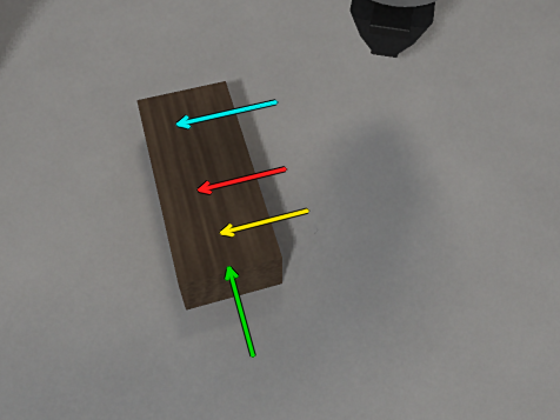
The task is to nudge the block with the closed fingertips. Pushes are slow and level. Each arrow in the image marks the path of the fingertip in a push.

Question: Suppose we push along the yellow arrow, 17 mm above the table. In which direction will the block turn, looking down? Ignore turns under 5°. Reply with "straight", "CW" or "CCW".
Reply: CW

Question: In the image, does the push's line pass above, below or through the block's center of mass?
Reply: Below it

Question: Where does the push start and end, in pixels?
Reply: From (306, 210) to (222, 232)
